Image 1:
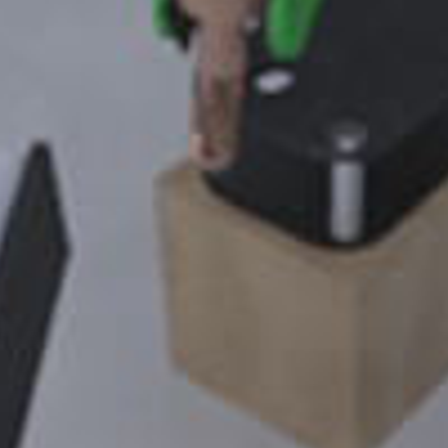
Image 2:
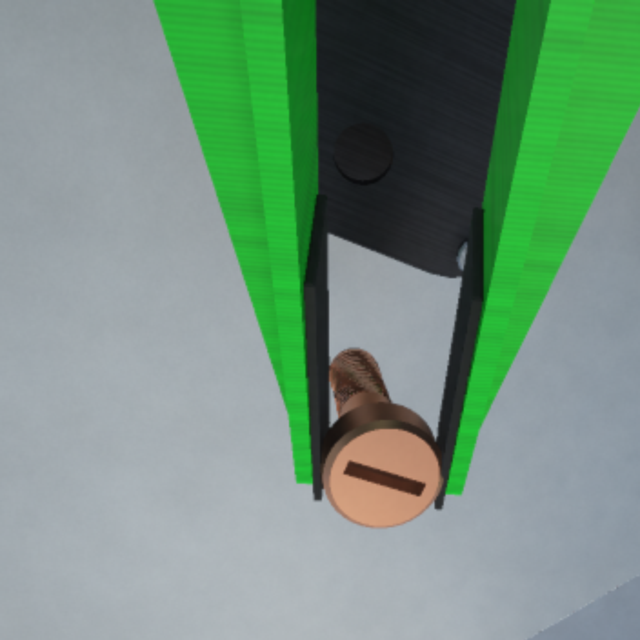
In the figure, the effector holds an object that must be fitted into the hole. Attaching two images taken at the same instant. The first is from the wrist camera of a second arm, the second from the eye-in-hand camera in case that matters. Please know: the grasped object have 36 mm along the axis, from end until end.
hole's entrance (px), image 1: (276, 76)
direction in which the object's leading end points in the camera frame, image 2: [-0.16, -0.48, 0.86]
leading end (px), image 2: (353, 370)
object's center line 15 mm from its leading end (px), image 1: (218, 76)
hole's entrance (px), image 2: (363, 154)
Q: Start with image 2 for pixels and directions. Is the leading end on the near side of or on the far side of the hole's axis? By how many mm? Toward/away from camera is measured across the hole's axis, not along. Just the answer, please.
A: 31.2 mm to the far side
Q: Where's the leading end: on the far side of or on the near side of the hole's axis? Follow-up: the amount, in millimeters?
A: 31.2 mm to the far side
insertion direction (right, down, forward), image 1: [-0.03, 0.85, 0.52]
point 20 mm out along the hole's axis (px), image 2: (367, 193)
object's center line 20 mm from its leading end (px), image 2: (369, 424)
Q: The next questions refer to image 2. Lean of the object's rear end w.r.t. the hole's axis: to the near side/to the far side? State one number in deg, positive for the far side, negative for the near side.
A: -4
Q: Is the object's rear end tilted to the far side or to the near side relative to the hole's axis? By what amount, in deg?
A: 4° to the near side
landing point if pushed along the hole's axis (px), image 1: (212, 180)
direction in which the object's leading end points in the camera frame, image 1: [-0.14, 0.87, 0.47]
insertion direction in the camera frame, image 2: [-0.07, -0.55, 0.83]
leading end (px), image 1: (211, 152)
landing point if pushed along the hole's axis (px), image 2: (353, 354)
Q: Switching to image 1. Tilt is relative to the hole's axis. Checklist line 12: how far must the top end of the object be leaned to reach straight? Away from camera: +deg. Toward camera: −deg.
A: -2°
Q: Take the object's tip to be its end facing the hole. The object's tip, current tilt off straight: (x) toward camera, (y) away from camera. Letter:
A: x
